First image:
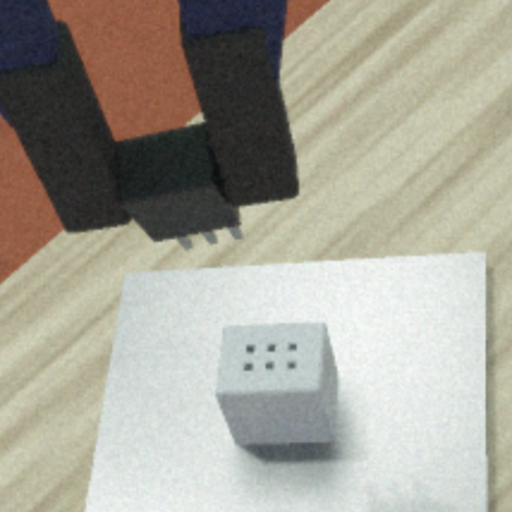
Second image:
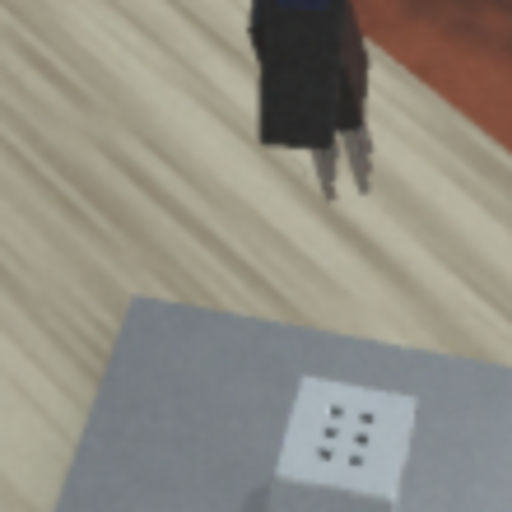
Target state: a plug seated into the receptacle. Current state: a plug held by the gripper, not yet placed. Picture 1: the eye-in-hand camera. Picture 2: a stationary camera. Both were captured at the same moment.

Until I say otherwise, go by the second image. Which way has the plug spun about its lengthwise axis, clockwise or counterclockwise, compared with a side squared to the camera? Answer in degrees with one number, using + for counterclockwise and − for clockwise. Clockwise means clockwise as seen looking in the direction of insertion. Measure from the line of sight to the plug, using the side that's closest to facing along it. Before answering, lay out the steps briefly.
Across its tip, its midline runs from (328, 178) to (372, 170)
Square to the camera, that would run from (328, 181) to (371, 167)
So it's rolled about 13° clockwise
So: -13

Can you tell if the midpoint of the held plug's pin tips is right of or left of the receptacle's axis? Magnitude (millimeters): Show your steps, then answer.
Tip at (350, 174), receptacle at (346, 435)
Gap along the axis ≈ 35.5 mm
Pushed straight in, it lands at (315, 422)
Its miss has a component of 32.5 px left
Scale that way ≈ 8.96 px/mm
Offset = 32.5 / 8.96 = 3.6 mm
So: Left, 3.6 mm

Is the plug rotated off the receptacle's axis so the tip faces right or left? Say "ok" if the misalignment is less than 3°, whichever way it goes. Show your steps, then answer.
Tip at (350, 174)
10 mm back along its center line: (324, 93)
If it were straight, that would be at (361, 94)
The difference has a component of 36.4 px left
At about 10.15 px/mm, that's 36.4 / 10.15 = 3.6 mm
Its top leans asin(3.6 / 10) = 21° that way, so its tip points right
So: Right

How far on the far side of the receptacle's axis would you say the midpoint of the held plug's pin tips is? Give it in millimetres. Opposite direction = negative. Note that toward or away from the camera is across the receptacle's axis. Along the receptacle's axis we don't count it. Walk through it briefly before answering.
The second image: tip at (350, 174), receptacle at (346, 435)
The first image: tip at (212, 228), receptacle at (270, 356)
Let g be the gap along the axis, d the offset away from the second image's camera, and s the offset to the right in the second image
s ≈ -3.6 mm
In the second image it looks 26.3 mm out along the axis: 0.71 g + 0.7 d + 0.01 s = 26.3
In the first image it looks -2.2 mm across the axis (right is positive): -0.97 d + 0.25 s = -2.2
Solving: g = 35.8 mm, d = 1.3 mm
So: 1.3

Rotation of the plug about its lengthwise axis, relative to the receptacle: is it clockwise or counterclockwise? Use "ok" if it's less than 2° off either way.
Counterclockwise

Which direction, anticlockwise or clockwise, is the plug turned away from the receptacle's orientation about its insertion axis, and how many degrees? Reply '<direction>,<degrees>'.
anticlockwise,8

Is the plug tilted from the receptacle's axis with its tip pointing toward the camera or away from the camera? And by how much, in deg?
Toward, 2°
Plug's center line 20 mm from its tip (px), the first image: (169, 171)
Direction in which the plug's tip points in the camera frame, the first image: [0.21, 0.12, 0.97]
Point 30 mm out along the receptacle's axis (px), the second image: (378, 229)
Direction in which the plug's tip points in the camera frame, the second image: [0.33, 0.70, 0.63]
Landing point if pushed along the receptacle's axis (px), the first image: (262, 376)

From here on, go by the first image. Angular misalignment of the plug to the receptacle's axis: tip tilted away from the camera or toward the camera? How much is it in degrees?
Away, 20°

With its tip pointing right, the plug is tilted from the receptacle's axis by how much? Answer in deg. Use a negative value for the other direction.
7
